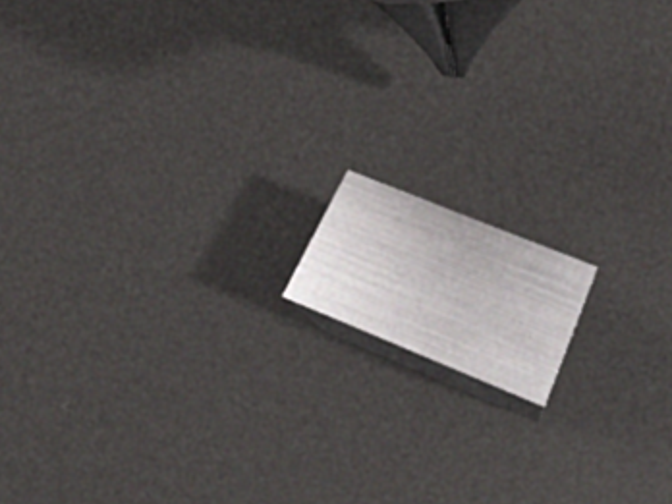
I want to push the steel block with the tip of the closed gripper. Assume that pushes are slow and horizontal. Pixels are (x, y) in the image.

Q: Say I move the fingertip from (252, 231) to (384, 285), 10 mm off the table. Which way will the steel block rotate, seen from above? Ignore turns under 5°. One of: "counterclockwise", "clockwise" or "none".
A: none
